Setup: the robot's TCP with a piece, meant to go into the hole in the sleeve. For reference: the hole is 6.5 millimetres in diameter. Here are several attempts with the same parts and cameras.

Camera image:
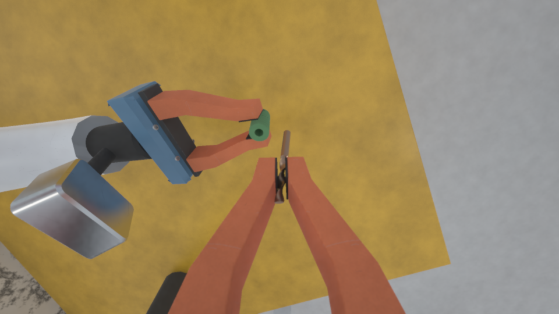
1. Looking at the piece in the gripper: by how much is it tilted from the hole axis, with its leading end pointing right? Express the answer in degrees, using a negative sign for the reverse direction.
6
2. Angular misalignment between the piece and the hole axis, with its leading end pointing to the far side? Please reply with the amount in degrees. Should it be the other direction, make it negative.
-9
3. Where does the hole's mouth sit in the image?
(259,132)

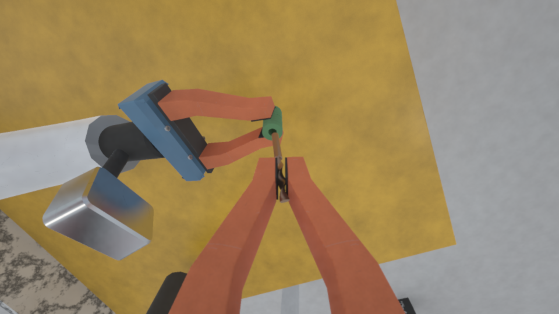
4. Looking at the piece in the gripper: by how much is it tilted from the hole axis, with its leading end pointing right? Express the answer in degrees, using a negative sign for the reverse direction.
-5
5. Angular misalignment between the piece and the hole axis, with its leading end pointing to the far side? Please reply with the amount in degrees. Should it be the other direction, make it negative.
0
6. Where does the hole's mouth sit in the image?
(272,132)

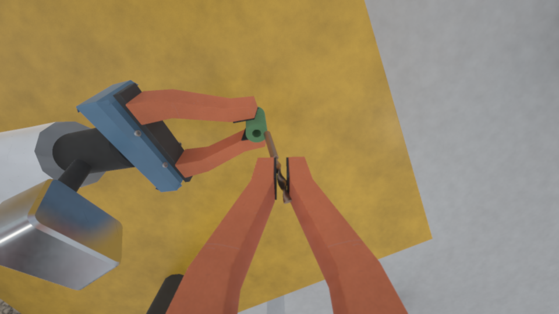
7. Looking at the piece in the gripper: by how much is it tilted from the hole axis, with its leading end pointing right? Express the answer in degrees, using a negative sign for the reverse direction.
-7
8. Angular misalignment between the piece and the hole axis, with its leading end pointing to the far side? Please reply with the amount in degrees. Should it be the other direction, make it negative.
-6
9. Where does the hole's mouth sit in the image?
(256,133)

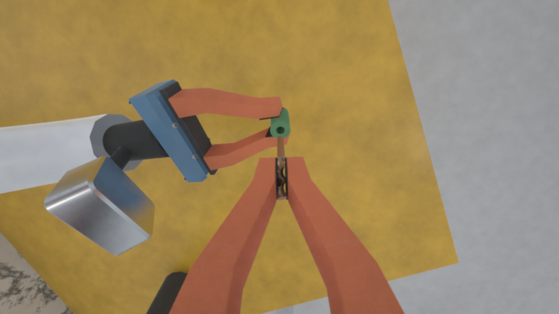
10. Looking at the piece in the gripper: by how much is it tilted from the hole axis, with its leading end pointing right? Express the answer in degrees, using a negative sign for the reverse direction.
0
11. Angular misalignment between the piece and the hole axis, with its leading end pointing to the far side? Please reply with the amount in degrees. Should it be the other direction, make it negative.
0
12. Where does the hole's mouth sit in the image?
(280,130)

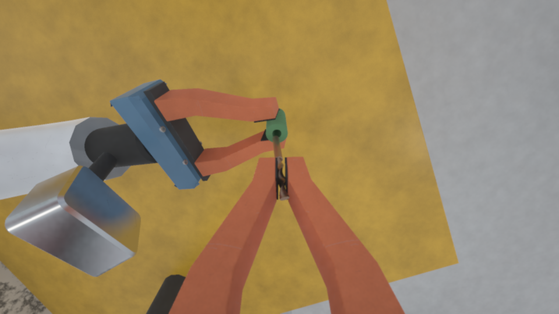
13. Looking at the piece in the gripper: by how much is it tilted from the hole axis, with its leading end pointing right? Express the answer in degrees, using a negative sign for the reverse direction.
-3
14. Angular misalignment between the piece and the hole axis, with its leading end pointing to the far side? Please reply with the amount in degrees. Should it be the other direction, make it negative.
0
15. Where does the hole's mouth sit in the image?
(276,133)

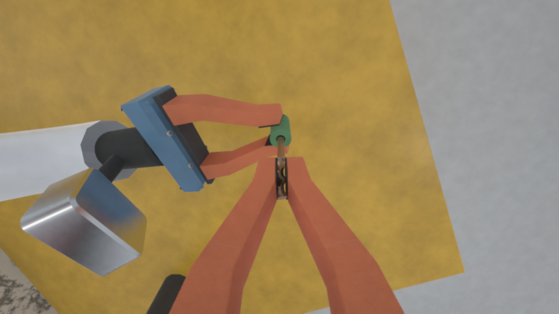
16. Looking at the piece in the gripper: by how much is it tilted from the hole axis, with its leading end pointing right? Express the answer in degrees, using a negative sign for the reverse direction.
0
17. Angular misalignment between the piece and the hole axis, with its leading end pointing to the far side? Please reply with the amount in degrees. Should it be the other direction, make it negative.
0
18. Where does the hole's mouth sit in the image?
(280,139)

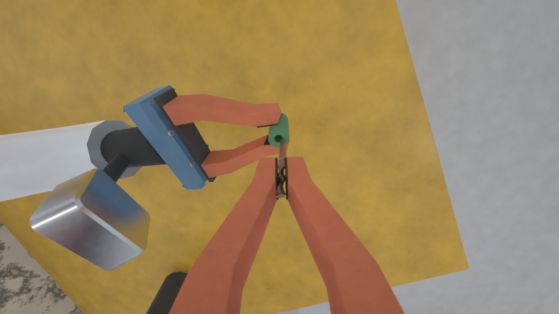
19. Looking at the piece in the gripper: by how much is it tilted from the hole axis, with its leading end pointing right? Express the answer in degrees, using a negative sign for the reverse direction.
2
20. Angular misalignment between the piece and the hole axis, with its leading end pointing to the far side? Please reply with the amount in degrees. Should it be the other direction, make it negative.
5
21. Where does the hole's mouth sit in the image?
(278,138)
